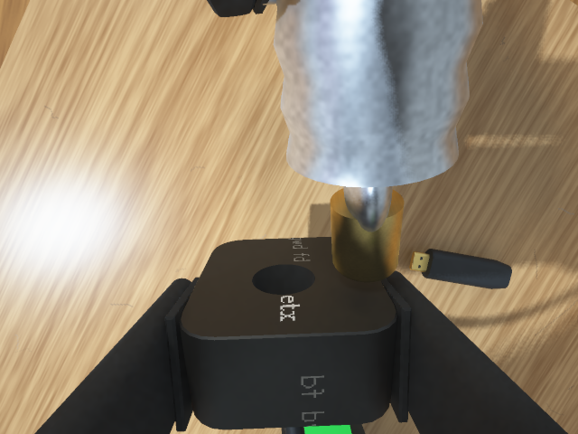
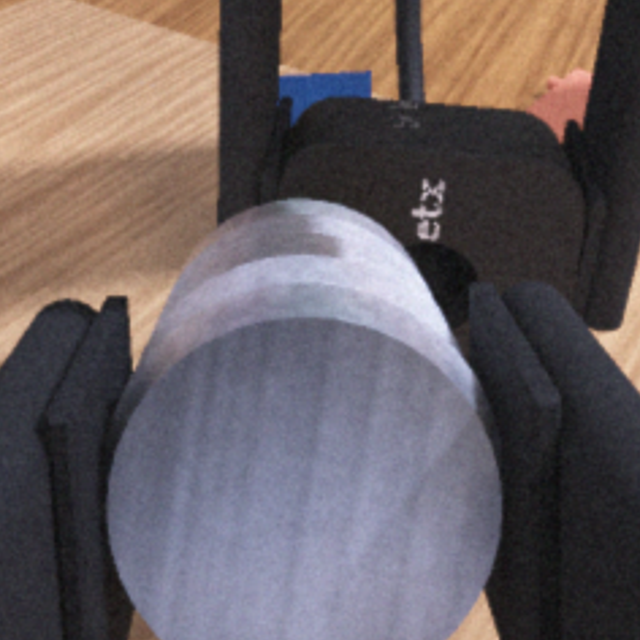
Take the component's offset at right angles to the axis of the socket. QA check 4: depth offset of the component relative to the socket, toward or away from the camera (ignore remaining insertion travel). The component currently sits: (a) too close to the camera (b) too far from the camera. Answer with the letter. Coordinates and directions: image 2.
a

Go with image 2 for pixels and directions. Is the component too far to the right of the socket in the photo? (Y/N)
N

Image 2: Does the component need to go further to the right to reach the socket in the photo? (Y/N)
Y

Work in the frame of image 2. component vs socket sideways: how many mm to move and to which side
17.3 mm, right

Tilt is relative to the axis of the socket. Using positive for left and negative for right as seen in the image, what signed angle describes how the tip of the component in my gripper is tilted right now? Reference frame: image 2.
5°

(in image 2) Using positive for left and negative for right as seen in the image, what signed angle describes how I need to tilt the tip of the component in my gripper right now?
-5°

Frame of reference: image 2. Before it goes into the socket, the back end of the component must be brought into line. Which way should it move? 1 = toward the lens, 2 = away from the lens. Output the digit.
2

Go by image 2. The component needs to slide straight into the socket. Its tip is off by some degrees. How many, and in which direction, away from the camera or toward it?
15 degrees, away from the camera.

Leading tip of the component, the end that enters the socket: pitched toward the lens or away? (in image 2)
Away
